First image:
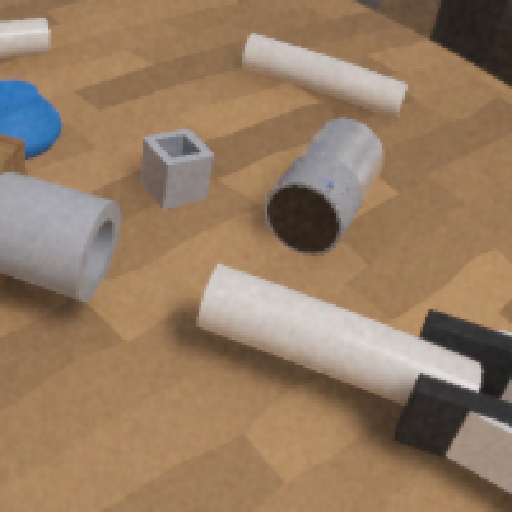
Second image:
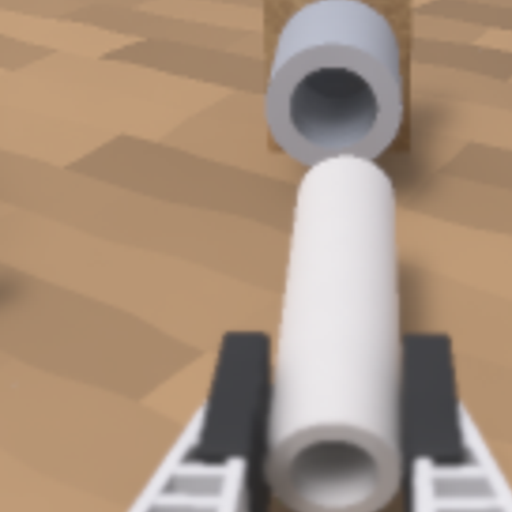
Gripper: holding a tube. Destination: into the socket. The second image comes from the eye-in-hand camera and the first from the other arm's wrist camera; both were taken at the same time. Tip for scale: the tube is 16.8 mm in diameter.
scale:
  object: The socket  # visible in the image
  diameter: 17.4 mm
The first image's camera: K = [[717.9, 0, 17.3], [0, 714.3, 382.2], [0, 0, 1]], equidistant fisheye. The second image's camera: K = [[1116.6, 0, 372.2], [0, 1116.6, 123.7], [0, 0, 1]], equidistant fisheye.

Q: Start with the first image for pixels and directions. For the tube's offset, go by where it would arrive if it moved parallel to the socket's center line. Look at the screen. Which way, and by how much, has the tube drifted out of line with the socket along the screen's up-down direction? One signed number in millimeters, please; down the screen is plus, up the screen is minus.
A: +1.6 mm
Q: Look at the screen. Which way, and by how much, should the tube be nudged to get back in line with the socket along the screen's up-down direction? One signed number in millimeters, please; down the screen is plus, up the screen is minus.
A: -1.6 mm
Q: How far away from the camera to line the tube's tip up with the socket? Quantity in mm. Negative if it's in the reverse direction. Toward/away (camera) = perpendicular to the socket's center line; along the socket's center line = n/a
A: -5.8
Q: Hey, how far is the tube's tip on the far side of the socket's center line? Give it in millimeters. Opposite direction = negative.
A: 5.8
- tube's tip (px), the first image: (208, 295)
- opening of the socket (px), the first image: (99, 251)
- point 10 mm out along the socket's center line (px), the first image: (136, 263)
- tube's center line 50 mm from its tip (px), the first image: (393, 364)
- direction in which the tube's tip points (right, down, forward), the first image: [-0.88, -0.35, 0.33]
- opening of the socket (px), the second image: (333, 108)
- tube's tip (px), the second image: (346, 200)
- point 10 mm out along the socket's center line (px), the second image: (331, 129)
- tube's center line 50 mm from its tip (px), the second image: (338, 370)
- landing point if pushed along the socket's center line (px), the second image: (349, 132)
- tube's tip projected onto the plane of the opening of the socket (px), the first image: (104, 259)
